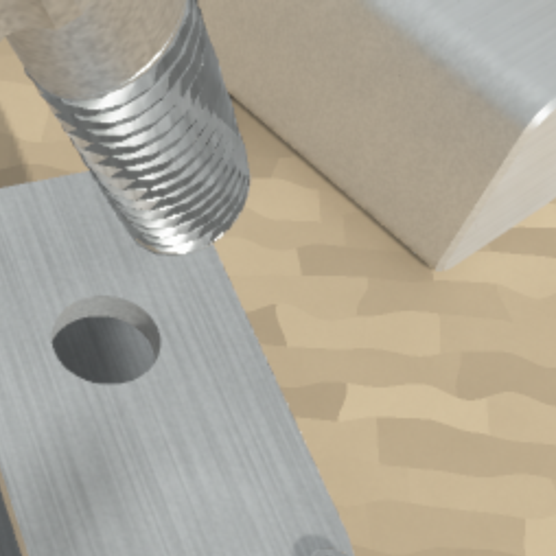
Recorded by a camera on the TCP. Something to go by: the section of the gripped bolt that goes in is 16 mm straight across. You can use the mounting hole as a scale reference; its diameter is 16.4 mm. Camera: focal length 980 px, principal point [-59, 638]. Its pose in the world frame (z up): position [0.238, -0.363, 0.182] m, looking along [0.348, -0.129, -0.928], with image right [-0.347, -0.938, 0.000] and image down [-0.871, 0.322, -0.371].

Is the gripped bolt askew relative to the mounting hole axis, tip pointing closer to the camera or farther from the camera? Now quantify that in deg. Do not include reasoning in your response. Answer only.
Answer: farther, 26°
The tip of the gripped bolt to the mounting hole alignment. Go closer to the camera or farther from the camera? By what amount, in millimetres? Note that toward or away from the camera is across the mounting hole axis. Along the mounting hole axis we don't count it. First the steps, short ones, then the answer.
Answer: Tip at [185, 194], mounting hole at [106, 339]
Gap along the axis ≈ 28.8 mm
Pushed straight in, it lands at [140, 347]
Its miss has a component of 0.1 px closer to the camera
Scale that way ≈ 5.43 px/mm
Offset = 0.1 / 5.43 = 0.0 mm
Answer: 0.0 mm
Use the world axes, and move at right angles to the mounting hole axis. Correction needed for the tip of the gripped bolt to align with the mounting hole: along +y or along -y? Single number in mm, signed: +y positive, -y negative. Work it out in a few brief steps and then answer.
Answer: Move right ≈ -5.3 mm, along [-0.59, -0.81, 0.00]
Move farther from the camera ≈ 0.0 mm, along [0.81, -0.59, 0.00]
y: -5.3 × -0.81 + 0.0 × -0.59 = 4.3 mm
Answer: 4.3
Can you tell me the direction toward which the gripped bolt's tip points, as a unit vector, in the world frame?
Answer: [0.14, -0.51, -0.85]
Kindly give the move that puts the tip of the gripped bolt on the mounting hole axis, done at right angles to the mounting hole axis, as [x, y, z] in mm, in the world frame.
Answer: [3.2, 4.3, 0.0]
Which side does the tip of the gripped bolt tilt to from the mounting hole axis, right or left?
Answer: right
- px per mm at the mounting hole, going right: 6.7
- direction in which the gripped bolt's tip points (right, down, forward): [0.43, 0.03, 0.90]
